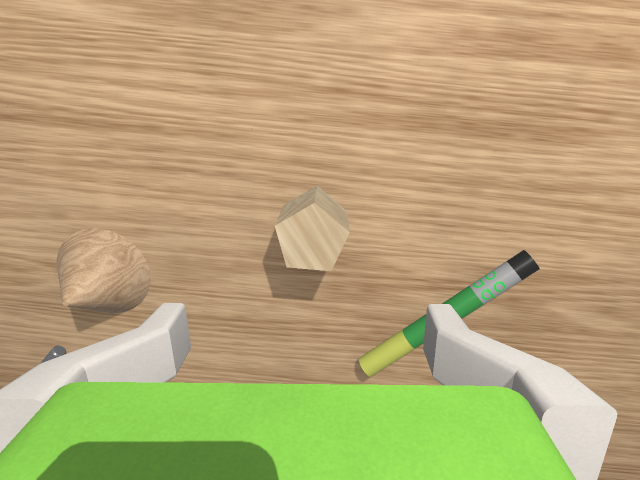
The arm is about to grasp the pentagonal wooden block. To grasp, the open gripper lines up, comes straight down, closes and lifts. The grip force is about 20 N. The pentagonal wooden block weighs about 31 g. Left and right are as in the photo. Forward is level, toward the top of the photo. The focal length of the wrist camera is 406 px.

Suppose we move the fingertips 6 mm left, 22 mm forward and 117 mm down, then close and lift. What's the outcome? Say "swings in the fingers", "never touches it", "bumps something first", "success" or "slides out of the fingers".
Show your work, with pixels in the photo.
Open fingertips: (237, 191) and (377, 190)
Their height above the table: 19 mm
Way in: clear.
The fingers overlap it by 24 mm from their tips.
They meet a corner or a slope.
That's too steep for friction to hold.
Answer: slides out of the fingers

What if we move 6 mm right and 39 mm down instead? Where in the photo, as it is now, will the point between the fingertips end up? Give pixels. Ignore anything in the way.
(324, 280)

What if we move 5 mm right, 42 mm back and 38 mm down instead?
(322, 358)
